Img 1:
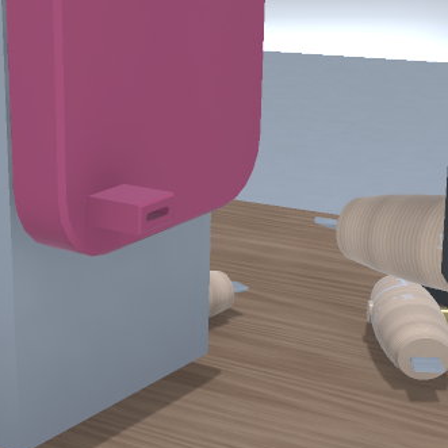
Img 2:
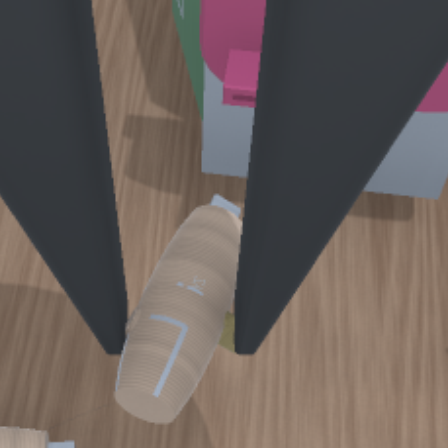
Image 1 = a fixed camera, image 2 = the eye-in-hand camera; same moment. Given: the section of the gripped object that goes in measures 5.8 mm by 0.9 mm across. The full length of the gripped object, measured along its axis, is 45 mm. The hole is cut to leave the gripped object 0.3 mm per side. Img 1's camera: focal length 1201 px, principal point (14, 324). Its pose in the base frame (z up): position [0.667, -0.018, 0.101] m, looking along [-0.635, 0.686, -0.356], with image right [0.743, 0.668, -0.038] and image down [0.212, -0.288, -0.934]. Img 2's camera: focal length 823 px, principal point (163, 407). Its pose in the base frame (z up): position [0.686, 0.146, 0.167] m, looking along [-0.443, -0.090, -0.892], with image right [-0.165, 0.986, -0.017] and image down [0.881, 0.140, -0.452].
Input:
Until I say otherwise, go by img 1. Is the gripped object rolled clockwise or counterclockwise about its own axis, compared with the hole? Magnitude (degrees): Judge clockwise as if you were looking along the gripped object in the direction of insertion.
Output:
clockwise, 24°
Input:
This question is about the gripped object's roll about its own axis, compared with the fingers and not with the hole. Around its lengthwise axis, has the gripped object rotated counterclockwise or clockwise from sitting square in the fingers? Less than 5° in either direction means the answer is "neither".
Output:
clockwise
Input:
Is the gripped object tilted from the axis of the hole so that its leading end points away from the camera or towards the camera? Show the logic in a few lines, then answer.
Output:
If it were straight, the gripped object would be seen about 64° from end-on
It's seen about 54° from end-on
Its tail end leans 64 - 54 = 10° towards the camera, so its leading end points away from the camera
So: away
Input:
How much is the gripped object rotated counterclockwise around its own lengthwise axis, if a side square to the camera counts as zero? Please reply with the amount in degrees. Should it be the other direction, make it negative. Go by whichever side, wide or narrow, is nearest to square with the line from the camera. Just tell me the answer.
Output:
-7
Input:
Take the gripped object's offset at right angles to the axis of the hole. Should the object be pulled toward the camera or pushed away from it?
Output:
pushed
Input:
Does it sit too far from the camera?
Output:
No.
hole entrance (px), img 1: (157, 213)
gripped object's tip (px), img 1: (325, 223)
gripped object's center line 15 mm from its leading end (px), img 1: (414, 237)
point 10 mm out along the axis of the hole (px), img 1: (209, 223)
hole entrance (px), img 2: (246, 98)
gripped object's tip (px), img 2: (227, 202)
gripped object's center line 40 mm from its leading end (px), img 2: (155, 378)
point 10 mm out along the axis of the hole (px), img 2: (240, 134)
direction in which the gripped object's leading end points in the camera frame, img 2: [0.32, -0.82, 0.48]
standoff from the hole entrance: 30.3 mm
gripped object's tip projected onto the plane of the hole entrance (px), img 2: (247, 85)
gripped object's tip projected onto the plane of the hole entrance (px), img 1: (157, 194)
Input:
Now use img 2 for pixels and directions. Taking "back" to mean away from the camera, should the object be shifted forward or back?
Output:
back
